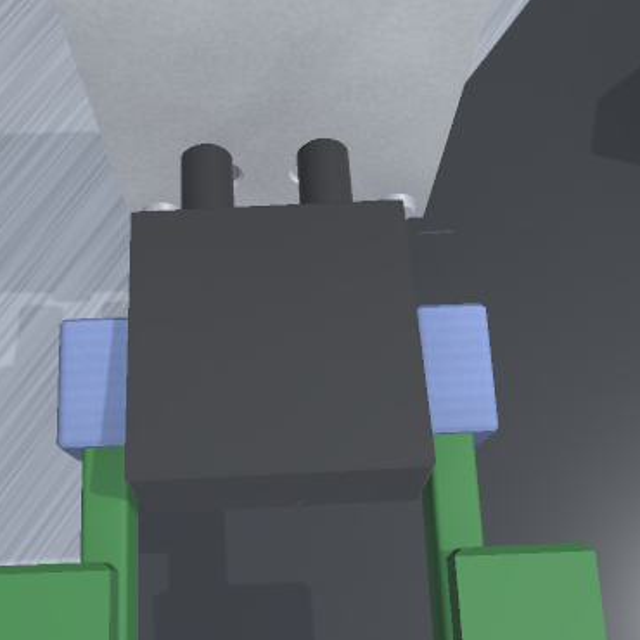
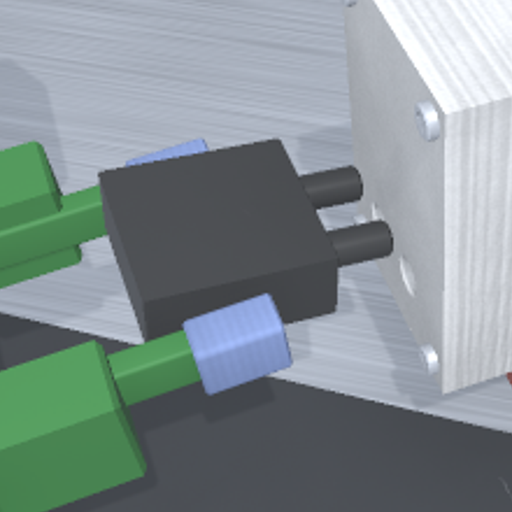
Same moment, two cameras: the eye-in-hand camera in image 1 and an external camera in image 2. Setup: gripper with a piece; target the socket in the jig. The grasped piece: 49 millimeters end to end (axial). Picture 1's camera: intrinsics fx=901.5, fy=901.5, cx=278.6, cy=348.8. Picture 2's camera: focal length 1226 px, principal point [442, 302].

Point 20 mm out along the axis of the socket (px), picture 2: [300, 275]
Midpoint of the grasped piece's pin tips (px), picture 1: [264, 154]
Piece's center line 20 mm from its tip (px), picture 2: [274, 230]
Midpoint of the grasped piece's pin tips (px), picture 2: [372, 209]

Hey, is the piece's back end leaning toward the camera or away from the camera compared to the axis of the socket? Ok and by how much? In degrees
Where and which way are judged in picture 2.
Toward, 5°

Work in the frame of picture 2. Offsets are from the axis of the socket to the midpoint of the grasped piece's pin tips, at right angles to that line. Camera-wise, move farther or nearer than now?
Farther
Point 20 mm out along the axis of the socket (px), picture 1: [270, 292]
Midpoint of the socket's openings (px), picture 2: [393, 247]
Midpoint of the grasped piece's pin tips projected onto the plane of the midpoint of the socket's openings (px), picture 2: [391, 203]
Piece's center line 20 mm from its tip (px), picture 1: [270, 277]

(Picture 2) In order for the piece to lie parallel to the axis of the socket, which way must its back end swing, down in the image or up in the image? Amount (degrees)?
Down, 4°

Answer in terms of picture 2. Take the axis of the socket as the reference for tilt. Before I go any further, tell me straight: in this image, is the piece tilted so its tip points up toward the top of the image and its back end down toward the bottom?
No

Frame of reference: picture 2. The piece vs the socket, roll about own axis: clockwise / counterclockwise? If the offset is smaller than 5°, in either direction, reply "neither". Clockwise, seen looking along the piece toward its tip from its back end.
neither
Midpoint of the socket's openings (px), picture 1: [266, 174]

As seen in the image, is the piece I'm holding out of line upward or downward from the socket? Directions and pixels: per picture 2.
upward

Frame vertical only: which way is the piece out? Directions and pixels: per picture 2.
Toward the top
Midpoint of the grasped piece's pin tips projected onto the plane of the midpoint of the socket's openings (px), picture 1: [263, 129]

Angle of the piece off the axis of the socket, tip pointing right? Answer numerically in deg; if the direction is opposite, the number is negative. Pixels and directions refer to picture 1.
-1

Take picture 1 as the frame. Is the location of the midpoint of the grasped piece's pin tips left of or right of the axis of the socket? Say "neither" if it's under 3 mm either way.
neither
